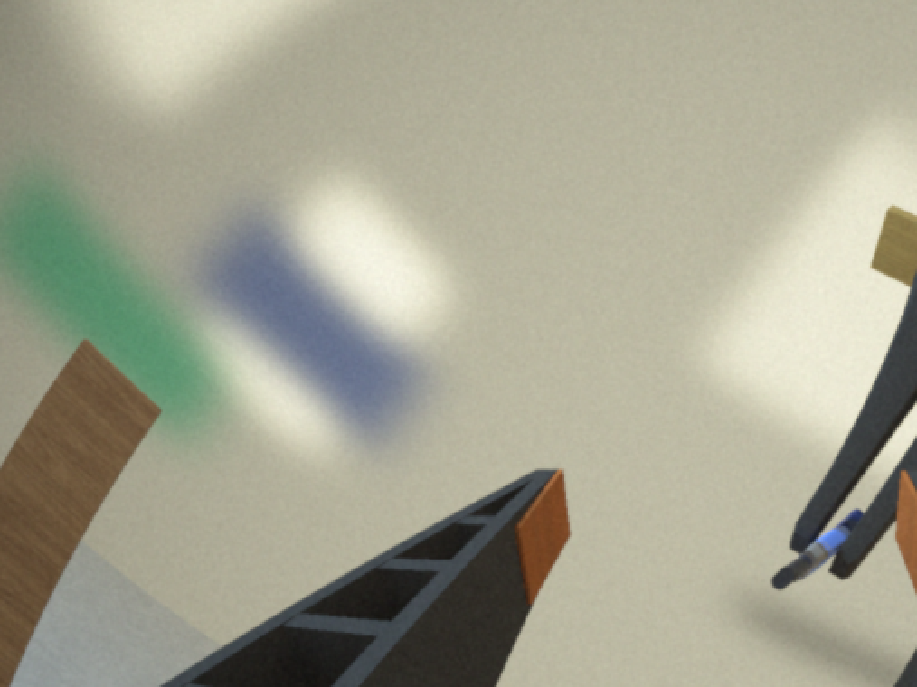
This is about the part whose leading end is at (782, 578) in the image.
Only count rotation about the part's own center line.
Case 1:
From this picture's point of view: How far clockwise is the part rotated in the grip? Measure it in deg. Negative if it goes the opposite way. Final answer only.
18.2
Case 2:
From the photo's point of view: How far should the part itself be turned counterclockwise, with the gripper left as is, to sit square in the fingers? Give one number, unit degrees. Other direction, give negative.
18.2
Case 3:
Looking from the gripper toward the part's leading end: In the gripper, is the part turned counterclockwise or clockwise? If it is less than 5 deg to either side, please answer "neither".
counterclockwise
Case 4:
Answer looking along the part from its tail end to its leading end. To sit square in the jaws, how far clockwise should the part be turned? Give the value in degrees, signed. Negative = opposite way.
18.2
